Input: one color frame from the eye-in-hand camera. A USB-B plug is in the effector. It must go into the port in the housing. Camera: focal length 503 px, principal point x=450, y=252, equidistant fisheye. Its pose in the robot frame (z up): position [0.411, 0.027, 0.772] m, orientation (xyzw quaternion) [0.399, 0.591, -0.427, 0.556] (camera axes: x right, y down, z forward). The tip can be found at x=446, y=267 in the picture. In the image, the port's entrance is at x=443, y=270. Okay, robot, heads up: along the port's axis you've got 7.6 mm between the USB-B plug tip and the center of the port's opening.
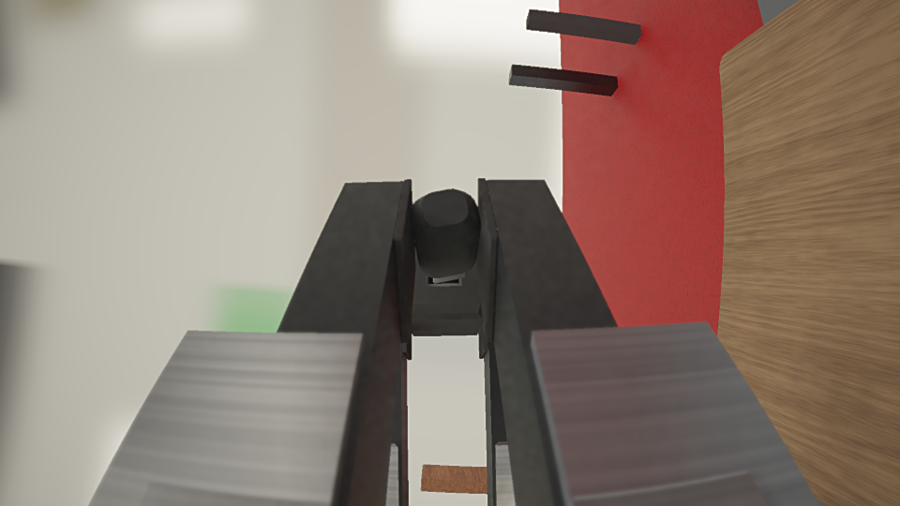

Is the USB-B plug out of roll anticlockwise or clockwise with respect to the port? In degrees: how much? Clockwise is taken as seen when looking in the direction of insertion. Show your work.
Across its tip, its midline runs from x=431, y=270 to x=461, y=264
Matched to the port, that would run from x=431, y=267 to x=461, y=267
So it's rolled about 11° anticlockwise
Final answer: Anticlockwise, 11 degrees
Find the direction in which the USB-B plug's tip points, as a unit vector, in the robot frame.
[0.60, -0.80, -0.04]
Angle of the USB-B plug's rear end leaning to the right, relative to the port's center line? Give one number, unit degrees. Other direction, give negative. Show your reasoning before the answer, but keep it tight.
Tip at x=446, y=267
30 mm back along its center line: x=445, y=224
If it were straight, that would be at x=445, y=224
The difference has a component of 0.6 px to the left
At about 4.88 px/mm, that's 0.6 / 4.88 = 0.1 mm
Its rear end leans asin(0.1 / 30) = 0° that way
Final answer: 0
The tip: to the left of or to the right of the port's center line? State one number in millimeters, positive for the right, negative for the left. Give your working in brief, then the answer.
Tip at x=446, y=267, port at x=443, y=270
Gap along the axis ≈ 7.6 mm
Pushed straight in, it lands at x=446, y=275
Its miss has a component of 2.9 px to the right
Scale that way ≈ 3.62 px/mm
Offset = 2.9 / 3.62 = 0.8 mm
Final answer: 0.8
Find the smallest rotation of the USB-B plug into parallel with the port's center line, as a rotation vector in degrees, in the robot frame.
[0, 0, 0]
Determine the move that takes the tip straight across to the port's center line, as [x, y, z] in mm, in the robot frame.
[-1.3, -1.0, 0.9]
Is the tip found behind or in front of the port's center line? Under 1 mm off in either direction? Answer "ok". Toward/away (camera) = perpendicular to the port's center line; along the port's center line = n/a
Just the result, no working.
In front
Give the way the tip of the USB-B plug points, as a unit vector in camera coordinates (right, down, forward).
[0.00, 0.32, 0.95]
